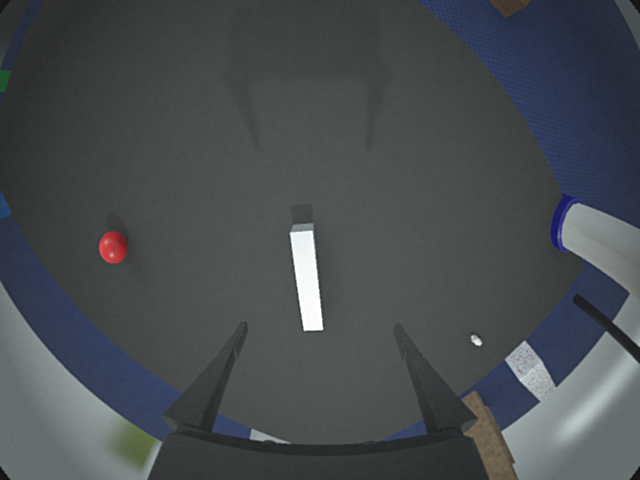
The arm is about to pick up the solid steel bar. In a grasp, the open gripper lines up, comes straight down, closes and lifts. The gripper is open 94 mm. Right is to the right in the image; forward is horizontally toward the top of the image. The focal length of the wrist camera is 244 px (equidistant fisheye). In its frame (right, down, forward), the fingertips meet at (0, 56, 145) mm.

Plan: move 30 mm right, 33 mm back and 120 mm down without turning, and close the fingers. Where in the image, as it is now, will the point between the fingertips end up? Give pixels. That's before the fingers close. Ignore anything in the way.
(348, 281)

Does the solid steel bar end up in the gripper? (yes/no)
no

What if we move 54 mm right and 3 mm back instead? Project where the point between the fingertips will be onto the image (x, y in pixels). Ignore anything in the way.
(403, 329)

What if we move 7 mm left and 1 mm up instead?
(309, 330)

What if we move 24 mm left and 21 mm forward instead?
(280, 301)

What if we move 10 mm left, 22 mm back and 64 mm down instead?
(310, 301)

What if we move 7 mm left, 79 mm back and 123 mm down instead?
(315, 312)

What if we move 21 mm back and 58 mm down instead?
(321, 303)

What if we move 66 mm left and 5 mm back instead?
(223, 329)

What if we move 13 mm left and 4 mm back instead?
(300, 333)
